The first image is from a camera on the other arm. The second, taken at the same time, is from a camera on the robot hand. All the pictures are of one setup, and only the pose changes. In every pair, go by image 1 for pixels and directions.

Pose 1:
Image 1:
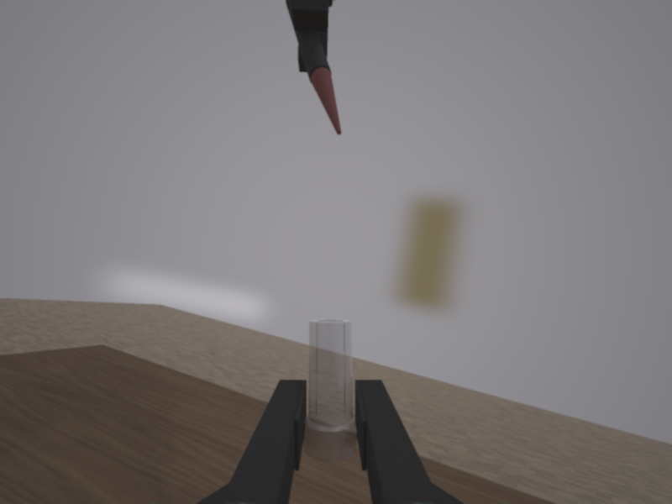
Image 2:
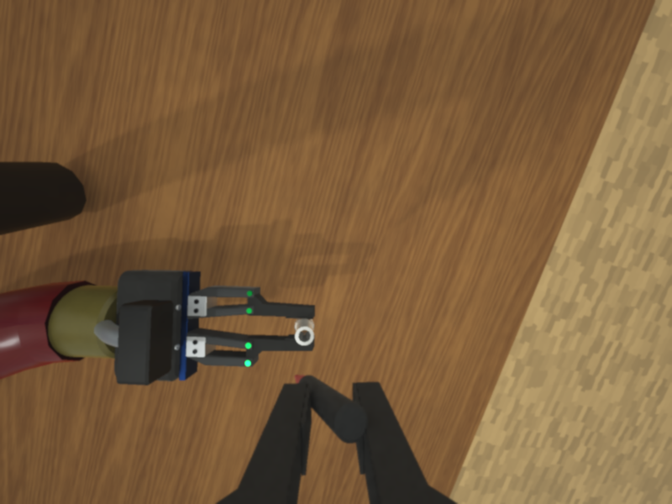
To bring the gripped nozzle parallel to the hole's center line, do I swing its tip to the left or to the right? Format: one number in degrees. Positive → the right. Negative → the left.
-14

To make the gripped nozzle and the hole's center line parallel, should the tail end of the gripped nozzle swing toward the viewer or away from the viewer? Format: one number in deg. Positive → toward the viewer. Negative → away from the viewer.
11

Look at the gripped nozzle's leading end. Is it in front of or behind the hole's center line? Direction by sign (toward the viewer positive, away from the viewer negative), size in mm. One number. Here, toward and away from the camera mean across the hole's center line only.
4.9

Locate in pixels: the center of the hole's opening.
(330, 320)

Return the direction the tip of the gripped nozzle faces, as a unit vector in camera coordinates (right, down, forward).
[0.24, 0.91, -0.35]

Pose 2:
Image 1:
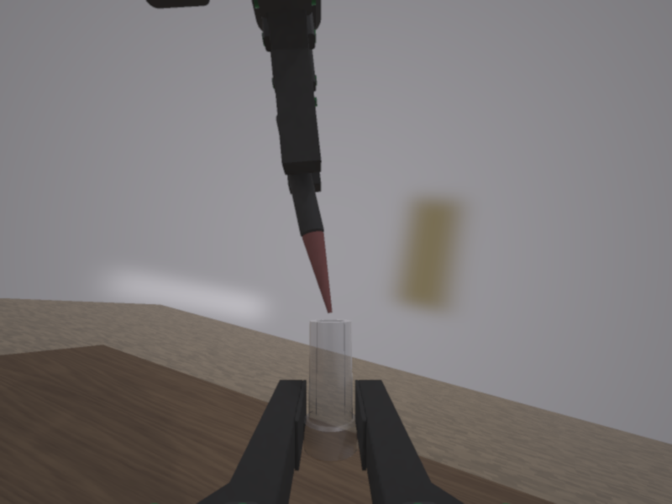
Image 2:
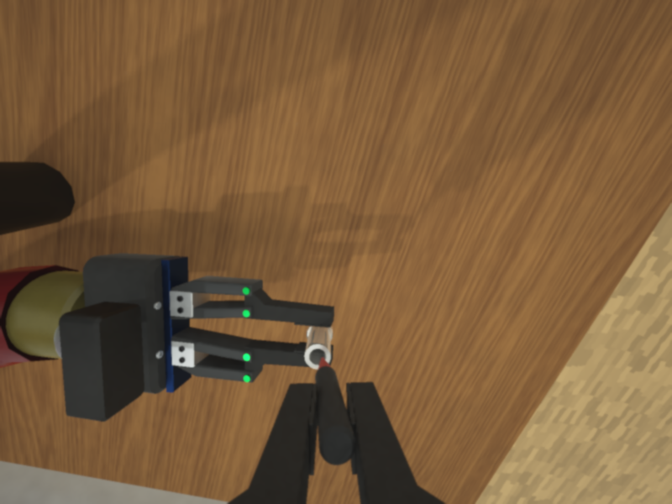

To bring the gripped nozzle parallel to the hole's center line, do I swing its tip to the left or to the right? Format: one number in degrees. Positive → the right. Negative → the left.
-13

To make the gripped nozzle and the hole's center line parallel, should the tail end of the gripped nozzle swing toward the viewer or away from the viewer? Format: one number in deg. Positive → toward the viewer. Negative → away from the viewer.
4

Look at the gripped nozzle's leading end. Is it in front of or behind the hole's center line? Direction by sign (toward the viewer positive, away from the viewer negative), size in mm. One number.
-2.9

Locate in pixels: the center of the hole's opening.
(330, 320)

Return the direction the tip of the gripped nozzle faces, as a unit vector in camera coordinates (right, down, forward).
[0.22, 0.95, -0.23]

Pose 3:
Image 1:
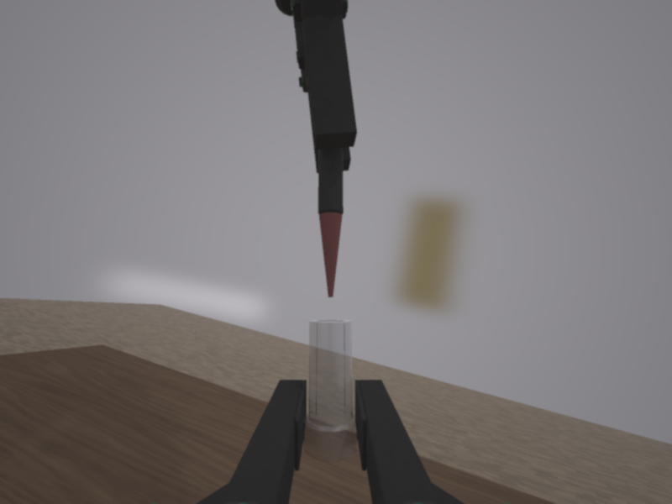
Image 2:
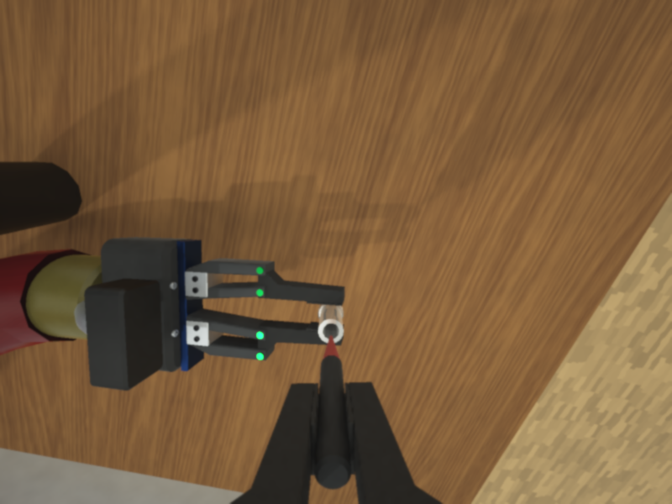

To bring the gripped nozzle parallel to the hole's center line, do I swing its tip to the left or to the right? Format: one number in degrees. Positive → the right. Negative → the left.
0

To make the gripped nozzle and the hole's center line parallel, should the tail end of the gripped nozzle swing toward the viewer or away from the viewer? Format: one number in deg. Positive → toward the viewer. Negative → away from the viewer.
0

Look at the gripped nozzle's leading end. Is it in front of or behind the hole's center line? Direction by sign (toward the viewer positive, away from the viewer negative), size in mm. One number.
0.0

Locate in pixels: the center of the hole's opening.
(330, 320)

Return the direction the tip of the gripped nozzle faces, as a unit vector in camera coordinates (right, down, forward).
[0.00, 0.99, -0.17]

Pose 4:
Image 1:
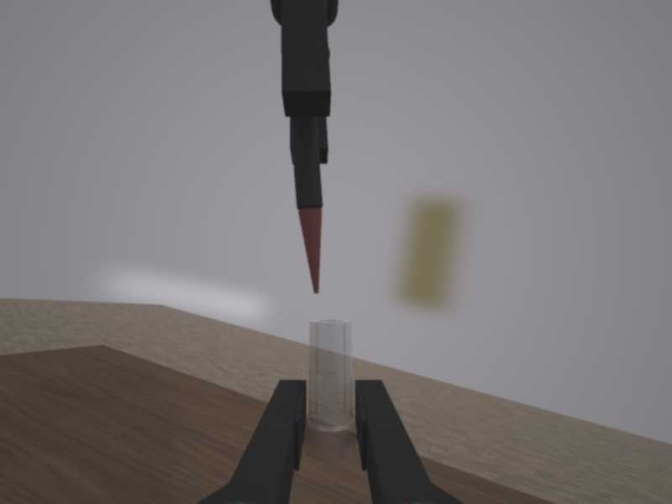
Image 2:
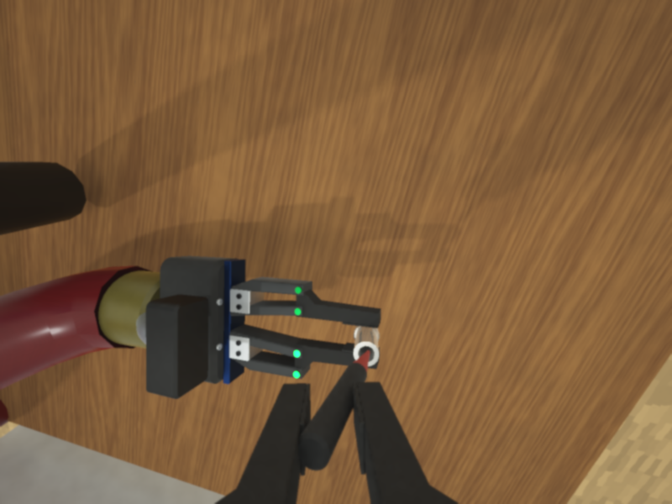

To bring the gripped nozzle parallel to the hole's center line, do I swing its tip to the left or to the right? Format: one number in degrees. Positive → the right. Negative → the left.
-5

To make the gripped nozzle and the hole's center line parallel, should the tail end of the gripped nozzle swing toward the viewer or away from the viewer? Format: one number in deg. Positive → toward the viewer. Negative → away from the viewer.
-10

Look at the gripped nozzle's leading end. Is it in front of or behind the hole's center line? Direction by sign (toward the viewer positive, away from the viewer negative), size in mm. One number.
-1.2

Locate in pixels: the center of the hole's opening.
(330, 320)

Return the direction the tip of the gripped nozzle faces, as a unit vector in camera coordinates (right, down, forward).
[0.07, 1.00, 0.01]

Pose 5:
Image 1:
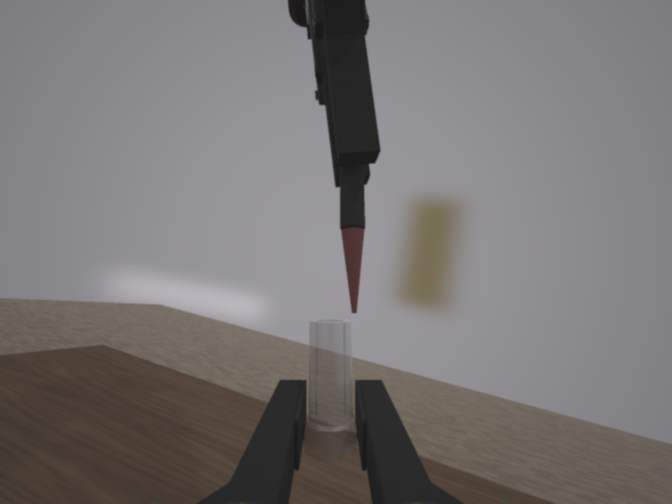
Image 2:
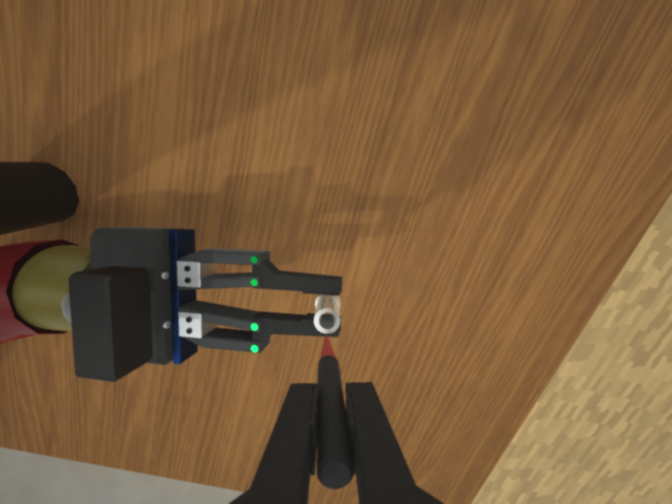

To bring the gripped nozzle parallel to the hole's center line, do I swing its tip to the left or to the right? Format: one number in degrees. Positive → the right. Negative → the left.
0

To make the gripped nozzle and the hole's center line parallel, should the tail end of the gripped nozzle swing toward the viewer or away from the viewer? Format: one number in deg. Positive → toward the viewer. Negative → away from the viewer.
2

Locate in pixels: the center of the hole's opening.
(330, 320)

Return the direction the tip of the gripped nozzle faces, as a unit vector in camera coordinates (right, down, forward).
[0.00, 0.98, -0.21]
